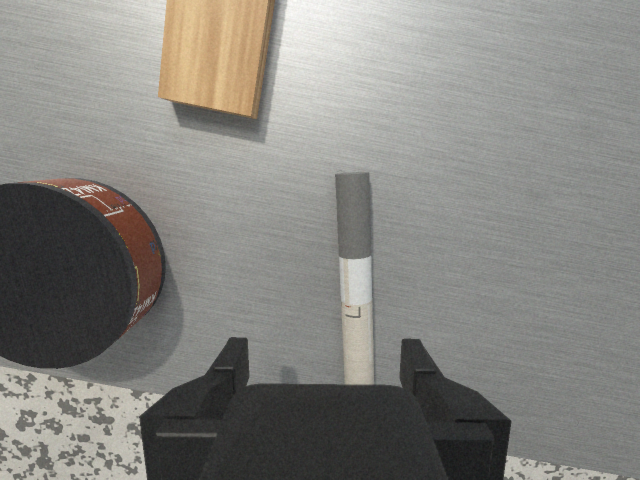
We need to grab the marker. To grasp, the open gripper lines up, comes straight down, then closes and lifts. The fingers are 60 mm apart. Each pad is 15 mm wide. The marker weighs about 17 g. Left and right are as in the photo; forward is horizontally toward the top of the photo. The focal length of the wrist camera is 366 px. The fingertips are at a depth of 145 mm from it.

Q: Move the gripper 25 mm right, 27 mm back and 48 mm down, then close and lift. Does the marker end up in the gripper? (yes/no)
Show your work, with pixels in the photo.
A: Open fingertips: (314, 355) and (426, 356)
Their height above the table: 6 mm
Way in: clear.
The fingers overlap it by 10 mm from their tips.
Width at the pads: 17 mm
Once gripped, the pads press on it head-on.
Weight: about 17 g
Center of mass: (356, 310), 27 mm horizontally from the middle of where it's gripped
The pads can hold that.
Answer: yes

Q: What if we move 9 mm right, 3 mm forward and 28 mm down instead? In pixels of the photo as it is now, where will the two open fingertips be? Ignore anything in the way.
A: (279, 320) and (408, 321)

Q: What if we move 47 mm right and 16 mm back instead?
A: (366, 393) and (515, 395)

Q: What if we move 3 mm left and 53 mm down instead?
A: (263, 304) and (375, 305)

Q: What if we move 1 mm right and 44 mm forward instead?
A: (246, 249) and (408, 250)
